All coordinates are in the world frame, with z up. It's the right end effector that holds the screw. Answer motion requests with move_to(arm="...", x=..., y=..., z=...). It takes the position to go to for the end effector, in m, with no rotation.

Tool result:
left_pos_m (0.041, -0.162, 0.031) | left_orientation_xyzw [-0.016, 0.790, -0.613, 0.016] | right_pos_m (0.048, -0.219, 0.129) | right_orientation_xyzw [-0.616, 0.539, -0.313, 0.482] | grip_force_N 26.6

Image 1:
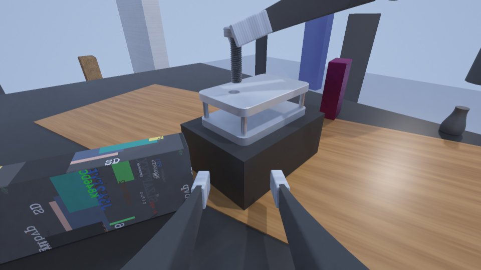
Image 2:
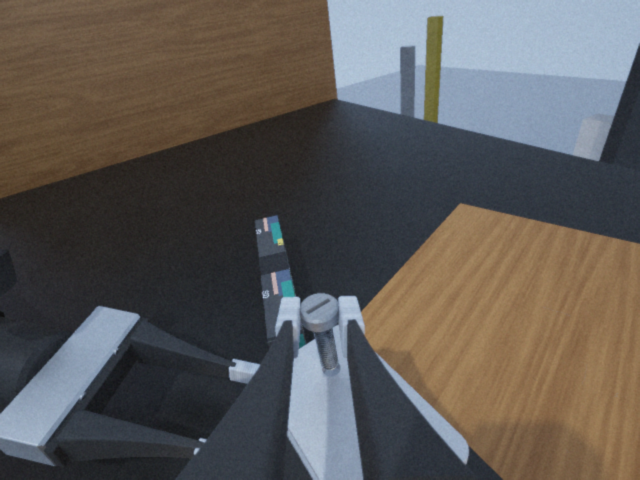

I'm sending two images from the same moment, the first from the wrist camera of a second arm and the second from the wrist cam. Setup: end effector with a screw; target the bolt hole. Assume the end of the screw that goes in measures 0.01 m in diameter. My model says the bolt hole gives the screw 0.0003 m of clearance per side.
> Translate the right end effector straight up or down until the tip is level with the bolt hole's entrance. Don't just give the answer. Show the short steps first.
Now at (0.048, -0.219, 0.129)
Move by (0.000, 0.000, -0.009)
x: 0.048 + 0.000 = 0.048
y: -0.219 + 0.000 = -0.219
z: 0.129 - 0.009 = 0.120
Answer: move_to(arm="right", x=0.048, y=-0.219, z=0.120)
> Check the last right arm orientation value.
[-0.616, 0.539, -0.313, 0.482]
